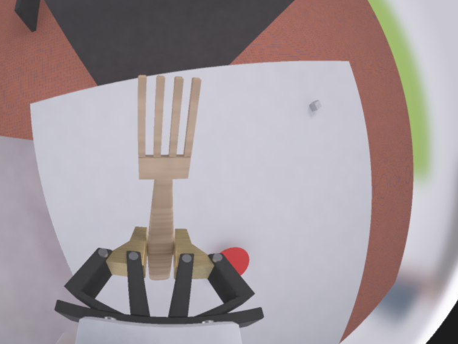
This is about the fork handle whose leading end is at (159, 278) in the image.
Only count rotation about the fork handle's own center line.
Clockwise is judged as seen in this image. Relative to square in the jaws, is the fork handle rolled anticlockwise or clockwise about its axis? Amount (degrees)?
anticlockwise, 6°
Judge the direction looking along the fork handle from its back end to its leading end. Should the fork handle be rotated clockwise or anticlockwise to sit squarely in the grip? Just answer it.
clockwise
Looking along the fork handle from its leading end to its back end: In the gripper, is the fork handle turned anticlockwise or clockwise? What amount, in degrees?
clockwise, 6°
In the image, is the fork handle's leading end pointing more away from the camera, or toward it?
away
